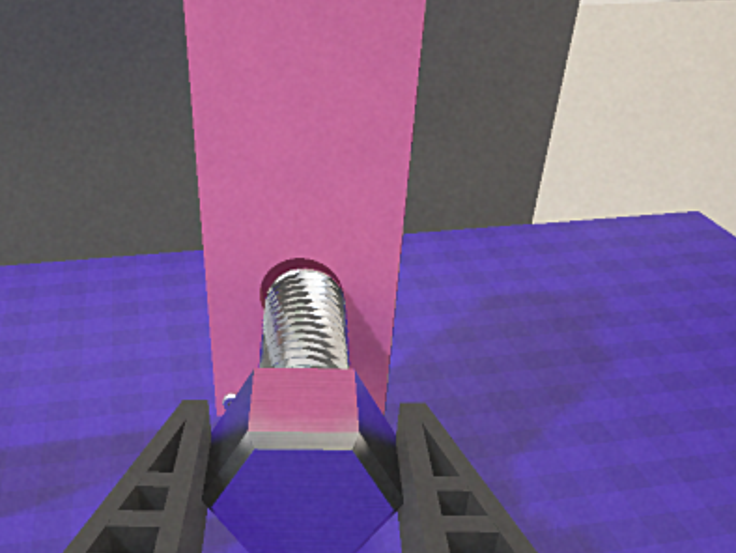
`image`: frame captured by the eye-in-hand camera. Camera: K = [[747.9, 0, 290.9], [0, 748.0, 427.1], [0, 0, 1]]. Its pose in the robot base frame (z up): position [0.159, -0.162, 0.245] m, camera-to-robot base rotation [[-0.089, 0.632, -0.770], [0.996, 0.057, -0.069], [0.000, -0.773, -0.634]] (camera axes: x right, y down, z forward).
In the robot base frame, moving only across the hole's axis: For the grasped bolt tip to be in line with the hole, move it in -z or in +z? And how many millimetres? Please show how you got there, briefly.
Move right ≈ -1.2 mm, along [0.00, 0.99, -0.12]
Move away from the camera ≈ -0.2 mm, along [0.00, -0.12, -0.99]
z: -1.2 × -0.12 + -0.2 × -0.99 = 0.3 mm
So: 0.3 mm +z

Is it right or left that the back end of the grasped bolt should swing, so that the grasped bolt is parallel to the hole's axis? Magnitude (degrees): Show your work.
Leading end at [305, 302]
50 mm back along its center line: [303, 433]
If it were straight, that would be at [285, 432]
The difference has a component of 17.5 px right
At about 5.16 px/mm, that's 17.5 / 5.16 = 3.4 mm
Its back end leans asin(3.4 / 50) = 4° that way, so its leading end points left
So: 4° left

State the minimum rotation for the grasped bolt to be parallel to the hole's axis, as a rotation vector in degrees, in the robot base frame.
[0, 0, -4]

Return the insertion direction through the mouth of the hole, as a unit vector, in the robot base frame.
[-1.00, 0.00, 0.00]

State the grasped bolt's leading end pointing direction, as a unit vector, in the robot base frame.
[-1.00, -0.07, 0.00]

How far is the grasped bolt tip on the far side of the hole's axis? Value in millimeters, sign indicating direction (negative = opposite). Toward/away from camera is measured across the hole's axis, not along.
0.2

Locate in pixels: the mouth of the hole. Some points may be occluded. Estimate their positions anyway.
[301, 296]

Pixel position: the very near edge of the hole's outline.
[307, 258]

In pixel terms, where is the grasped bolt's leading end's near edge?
[310, 269]

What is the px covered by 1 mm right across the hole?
4.0

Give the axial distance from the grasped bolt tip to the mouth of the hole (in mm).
2.3

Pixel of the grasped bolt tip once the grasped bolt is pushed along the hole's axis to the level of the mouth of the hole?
[305, 298]
